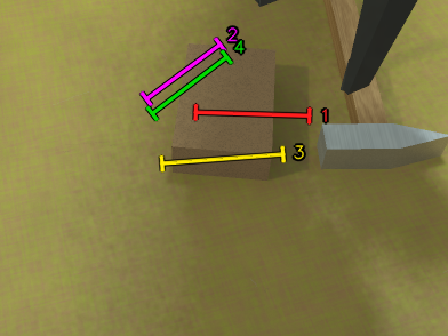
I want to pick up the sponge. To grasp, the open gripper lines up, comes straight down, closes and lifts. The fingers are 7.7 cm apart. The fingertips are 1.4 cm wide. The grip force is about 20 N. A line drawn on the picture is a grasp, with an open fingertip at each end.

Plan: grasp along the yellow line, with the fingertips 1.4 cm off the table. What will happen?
It's held firmly, and lifts cleanly.
